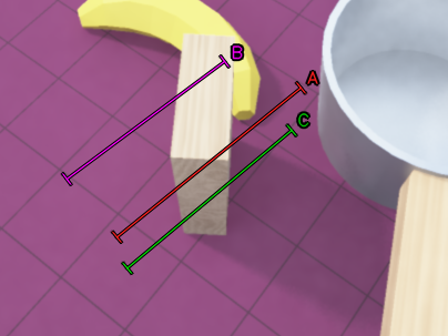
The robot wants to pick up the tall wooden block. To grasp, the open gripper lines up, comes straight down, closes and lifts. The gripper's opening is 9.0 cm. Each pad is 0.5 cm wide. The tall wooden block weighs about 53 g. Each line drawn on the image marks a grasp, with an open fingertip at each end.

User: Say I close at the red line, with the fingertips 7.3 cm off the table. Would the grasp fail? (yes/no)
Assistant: yes
